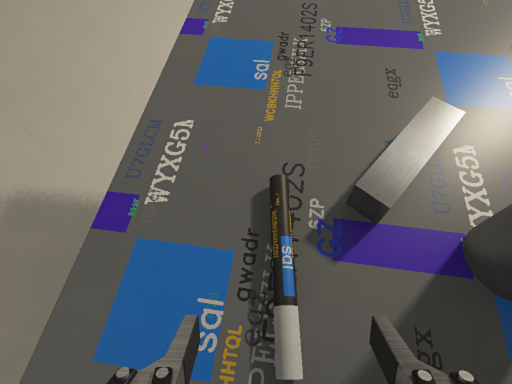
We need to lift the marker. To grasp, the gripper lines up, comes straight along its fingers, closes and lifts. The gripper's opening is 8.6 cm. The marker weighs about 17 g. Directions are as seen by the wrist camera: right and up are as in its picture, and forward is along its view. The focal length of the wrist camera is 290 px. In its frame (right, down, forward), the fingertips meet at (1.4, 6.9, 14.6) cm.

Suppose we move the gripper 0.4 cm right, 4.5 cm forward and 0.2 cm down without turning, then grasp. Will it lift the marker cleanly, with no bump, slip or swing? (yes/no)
yes
